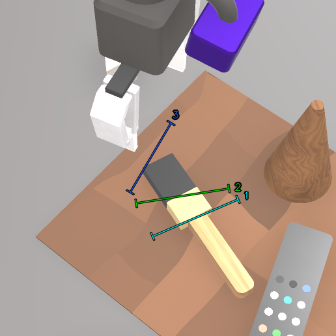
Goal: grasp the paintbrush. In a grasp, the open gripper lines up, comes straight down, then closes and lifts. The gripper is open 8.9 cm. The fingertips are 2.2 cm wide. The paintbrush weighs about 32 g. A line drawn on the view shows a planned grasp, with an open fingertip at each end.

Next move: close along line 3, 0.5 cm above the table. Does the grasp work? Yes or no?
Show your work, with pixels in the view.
Open fingertips: (130, 192) and (171, 123)
Way in: clear.
The fingers overlap it by 0.7 cm from their tips.
They only catch its edge, so the first finger pushes it aside.
Answer: No
